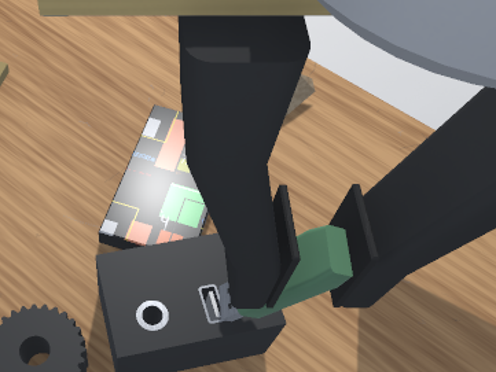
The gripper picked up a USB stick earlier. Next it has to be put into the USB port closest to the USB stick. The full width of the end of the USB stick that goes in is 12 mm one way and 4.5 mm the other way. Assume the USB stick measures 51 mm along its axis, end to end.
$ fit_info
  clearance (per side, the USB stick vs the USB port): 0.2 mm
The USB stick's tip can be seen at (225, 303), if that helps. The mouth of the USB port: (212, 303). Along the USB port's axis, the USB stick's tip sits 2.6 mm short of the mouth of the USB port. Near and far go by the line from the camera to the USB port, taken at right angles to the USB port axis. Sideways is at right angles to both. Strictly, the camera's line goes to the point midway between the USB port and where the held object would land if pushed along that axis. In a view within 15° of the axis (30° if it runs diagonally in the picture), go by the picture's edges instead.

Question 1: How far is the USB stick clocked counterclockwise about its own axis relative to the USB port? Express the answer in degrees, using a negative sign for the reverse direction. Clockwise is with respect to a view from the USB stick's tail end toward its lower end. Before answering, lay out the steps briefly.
Across its lower end, its midline runs from (224, 287) to (226, 321)
Matched to the USB port, that would run from (221, 286) to (229, 321)
So it's rolled about 12° clockwise
Answer: -12

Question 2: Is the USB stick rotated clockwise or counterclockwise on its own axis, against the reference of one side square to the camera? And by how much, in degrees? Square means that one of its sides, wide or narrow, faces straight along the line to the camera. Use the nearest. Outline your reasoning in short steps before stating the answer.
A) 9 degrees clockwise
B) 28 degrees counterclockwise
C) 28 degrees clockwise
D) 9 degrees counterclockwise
Across its lower end, its midline runs from (224, 287) to (226, 321)
Square to the camera, that would run from (217, 287) to (233, 320)
So it's rolled about 28° clockwise
Answer: C

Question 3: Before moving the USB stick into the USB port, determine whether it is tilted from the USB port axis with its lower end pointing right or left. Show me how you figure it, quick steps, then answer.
Lower end at (225, 303)
50 mm back along its center line: (337, 251)
If it were straight, that would be at (258, 226)
The difference has a component of 84.7 px right
At about 4.0 px/mm, that's 84.7 / 4.0 = 21.2 mm
Its tail end leans asin(21.2 / 50) = 25° that way, so its lower end points left
Answer: left
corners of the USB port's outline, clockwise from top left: (200, 288), (214, 286), (224, 318), (210, 321)
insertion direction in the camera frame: [-0.01, 0.46, 0.89]
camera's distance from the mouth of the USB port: 19.0 cm
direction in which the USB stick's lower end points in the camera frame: [-0.44, 0.33, 0.84]
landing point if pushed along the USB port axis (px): (223, 306)
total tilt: 26 degrees
